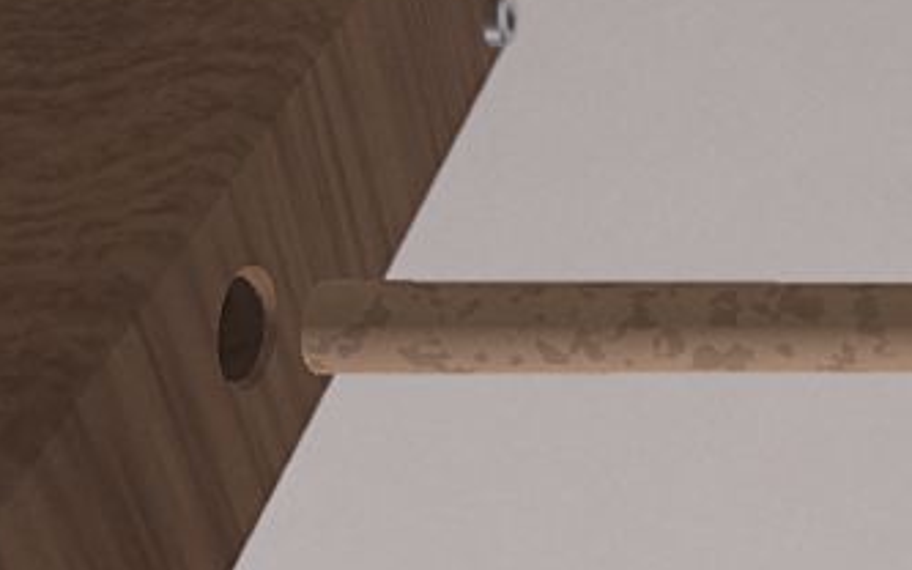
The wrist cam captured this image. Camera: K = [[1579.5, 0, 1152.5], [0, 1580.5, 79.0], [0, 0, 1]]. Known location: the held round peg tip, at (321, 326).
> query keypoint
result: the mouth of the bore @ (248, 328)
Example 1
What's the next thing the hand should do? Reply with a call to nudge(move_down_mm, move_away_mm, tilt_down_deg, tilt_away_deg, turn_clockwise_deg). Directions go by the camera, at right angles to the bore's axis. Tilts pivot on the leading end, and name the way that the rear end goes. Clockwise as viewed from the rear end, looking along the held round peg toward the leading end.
nudge(0.1, 5.9, 0, 0, 0)

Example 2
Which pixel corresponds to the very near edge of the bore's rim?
(222, 328)

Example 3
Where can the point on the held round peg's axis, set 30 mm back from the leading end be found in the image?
(840, 327)

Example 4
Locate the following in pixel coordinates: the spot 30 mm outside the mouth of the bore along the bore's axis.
(743, 328)

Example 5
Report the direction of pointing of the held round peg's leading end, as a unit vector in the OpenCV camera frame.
[-1.00, -0.02, -0.09]

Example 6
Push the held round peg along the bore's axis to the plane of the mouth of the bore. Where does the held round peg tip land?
(201, 326)

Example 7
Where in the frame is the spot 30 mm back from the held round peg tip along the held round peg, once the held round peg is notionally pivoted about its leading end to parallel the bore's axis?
(840, 327)

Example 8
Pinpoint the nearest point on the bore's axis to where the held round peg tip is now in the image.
(361, 328)

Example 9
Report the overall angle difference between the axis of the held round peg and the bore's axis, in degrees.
0 deg
